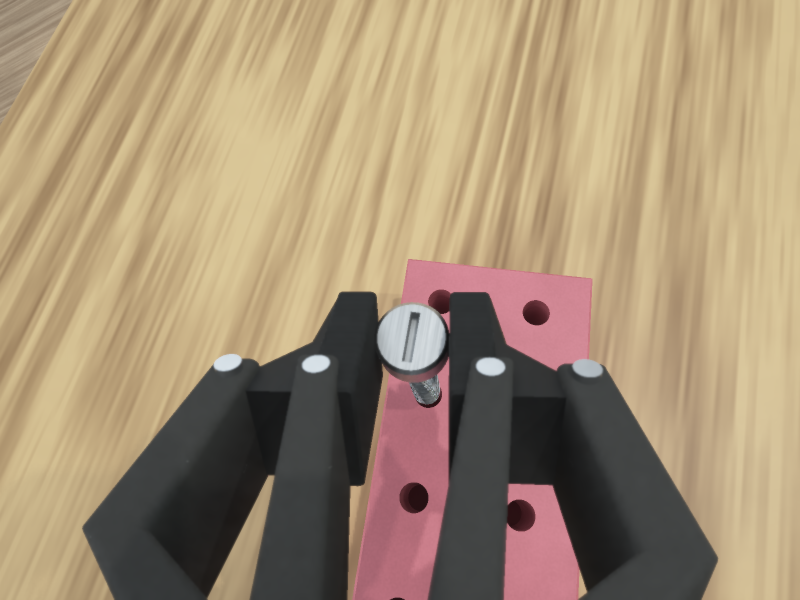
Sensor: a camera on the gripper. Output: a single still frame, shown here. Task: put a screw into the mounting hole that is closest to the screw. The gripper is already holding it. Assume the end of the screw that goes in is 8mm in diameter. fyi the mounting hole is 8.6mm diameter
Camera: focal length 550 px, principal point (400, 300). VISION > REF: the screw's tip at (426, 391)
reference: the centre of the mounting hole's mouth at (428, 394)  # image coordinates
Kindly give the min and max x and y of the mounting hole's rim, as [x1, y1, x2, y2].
[414, 380, 442, 407]
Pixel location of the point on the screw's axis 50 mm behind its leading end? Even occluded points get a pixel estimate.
(413, 346)
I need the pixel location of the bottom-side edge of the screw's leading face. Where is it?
(427, 404)
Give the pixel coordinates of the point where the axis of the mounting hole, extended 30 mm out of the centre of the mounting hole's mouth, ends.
(423, 373)
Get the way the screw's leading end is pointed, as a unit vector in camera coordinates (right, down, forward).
[0.10, 0.35, 0.93]
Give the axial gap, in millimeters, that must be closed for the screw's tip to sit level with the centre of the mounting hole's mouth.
Can't tell exactly from nearly end-on: roughly 3 to 21 mm. A look from the side would help.
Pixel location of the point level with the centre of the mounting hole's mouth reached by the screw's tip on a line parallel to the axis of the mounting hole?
(428, 397)
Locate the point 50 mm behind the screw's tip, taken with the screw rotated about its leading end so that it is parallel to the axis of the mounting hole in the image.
(416, 348)
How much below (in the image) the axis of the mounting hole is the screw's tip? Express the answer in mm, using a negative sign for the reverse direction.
+1
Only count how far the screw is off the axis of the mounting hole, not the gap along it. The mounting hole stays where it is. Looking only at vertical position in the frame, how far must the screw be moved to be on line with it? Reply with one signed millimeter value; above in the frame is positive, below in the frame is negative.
+1 mm
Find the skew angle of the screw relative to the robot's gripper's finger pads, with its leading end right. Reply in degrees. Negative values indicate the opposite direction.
+1
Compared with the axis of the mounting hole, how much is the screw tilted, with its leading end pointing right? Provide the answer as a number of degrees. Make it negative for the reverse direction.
+1
